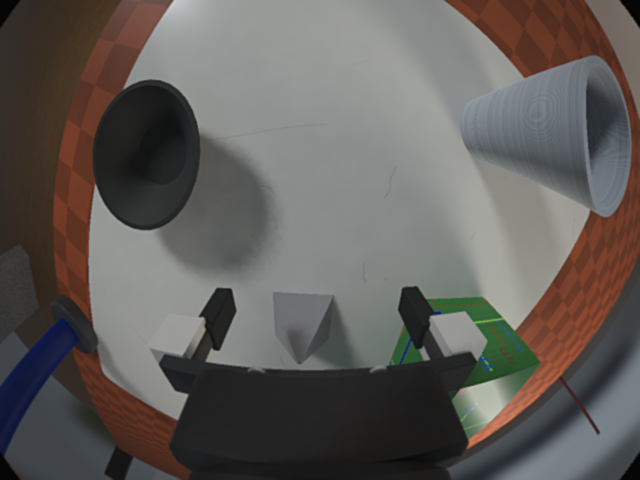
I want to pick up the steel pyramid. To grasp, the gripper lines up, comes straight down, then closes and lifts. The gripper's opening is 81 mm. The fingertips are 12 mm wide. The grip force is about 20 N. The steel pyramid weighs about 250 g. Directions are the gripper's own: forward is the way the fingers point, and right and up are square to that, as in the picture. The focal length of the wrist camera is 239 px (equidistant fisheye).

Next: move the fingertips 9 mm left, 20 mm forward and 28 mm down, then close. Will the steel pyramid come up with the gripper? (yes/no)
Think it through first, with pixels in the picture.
Open fingertips: (238, 318) and (368, 318)
Their height above the table: 32 mm
Way in: clear.
Between the pads: nothing. They close 10 mm to the side of it.
Answer: no

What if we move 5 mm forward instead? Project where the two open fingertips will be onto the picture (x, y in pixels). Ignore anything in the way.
(237, 294) and (396, 293)

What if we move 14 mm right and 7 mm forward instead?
(264, 293) and (419, 290)
